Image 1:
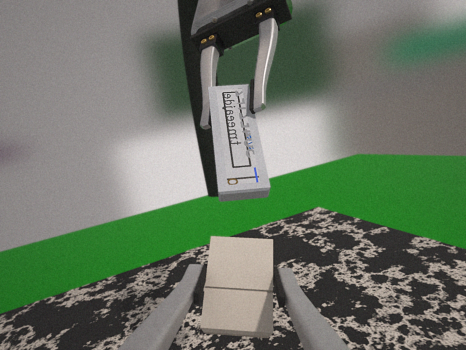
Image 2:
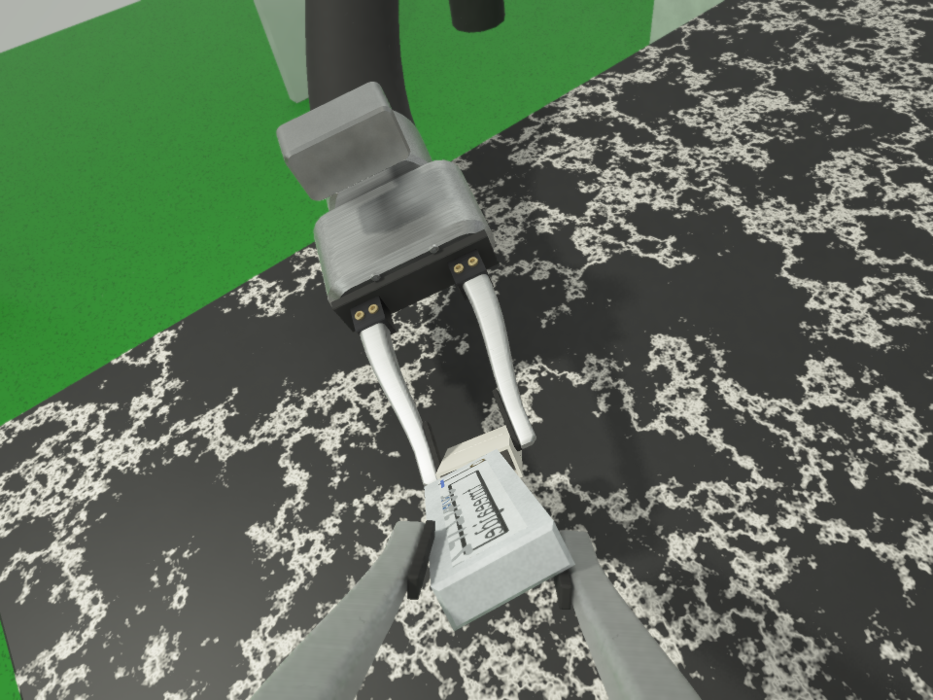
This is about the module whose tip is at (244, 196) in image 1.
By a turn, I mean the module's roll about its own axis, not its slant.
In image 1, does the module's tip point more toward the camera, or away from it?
toward

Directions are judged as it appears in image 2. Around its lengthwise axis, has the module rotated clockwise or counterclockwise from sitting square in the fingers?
counterclockwise

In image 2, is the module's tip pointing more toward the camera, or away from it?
away

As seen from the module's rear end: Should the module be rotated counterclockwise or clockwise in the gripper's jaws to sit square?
clockwise
